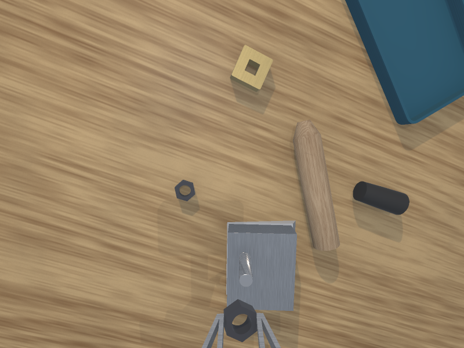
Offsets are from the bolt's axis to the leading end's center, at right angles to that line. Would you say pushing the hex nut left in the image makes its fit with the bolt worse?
Yes
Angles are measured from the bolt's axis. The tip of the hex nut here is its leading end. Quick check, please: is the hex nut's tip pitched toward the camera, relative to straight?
No
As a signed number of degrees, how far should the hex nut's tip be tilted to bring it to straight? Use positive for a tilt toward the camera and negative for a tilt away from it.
+7°
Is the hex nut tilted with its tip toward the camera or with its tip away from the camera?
It's tilted 7° with its tip away from the camera.
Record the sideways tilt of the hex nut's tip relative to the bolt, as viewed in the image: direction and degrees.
Left, 13°
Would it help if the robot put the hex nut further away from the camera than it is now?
Yes
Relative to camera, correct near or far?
Far
